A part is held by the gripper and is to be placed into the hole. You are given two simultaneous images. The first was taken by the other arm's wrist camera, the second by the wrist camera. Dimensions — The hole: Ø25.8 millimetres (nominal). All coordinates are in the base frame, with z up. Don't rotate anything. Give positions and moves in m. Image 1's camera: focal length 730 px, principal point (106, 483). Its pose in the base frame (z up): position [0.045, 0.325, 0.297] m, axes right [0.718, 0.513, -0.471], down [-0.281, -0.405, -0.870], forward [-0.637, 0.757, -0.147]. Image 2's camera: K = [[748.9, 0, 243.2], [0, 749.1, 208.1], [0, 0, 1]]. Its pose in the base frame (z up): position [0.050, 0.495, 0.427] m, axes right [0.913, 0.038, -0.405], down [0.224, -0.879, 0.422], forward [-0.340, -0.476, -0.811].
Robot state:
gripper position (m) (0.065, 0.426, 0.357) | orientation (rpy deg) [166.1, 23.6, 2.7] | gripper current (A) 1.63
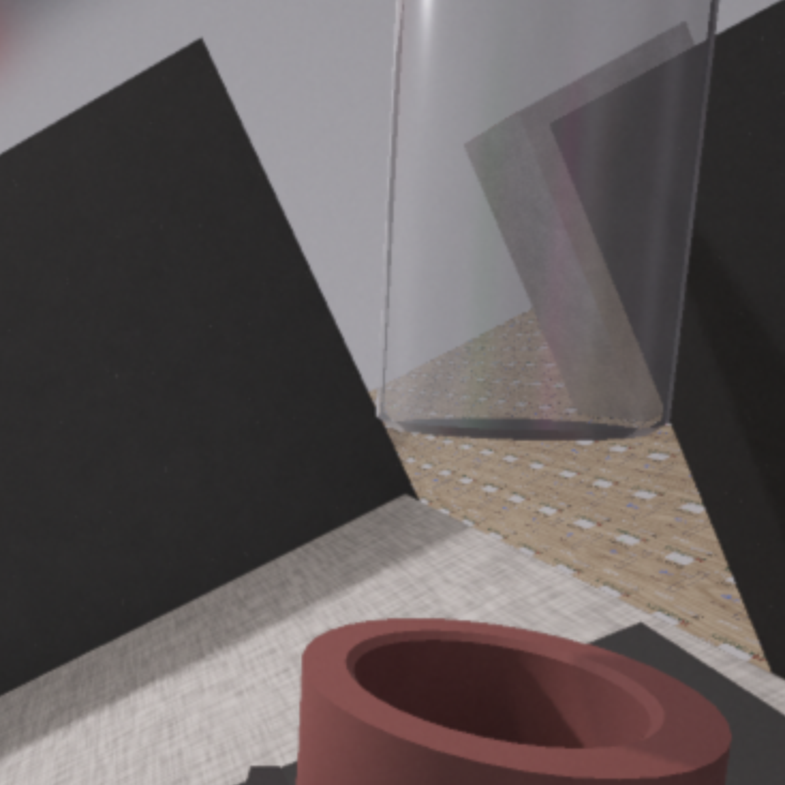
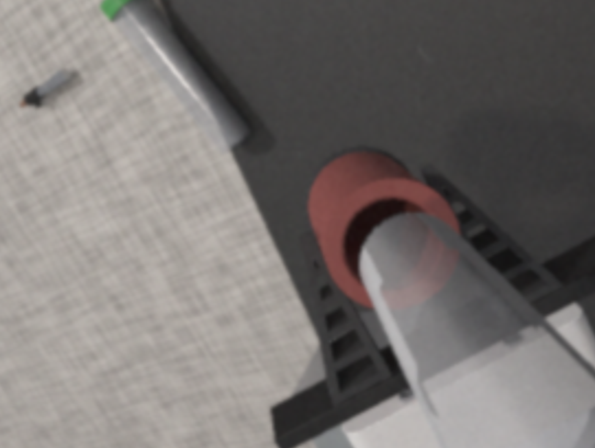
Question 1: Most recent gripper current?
1.63 A
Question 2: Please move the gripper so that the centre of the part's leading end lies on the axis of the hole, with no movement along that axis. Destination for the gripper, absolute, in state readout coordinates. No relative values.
(0.066, 0.424, 0.358)
